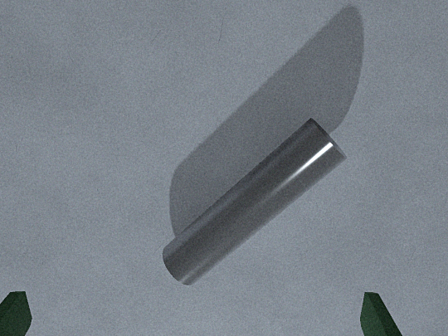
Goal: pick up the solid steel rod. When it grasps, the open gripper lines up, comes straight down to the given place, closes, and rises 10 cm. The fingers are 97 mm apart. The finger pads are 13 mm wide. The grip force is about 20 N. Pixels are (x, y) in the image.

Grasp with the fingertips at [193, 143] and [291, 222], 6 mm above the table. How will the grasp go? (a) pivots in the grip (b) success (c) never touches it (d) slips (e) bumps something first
b
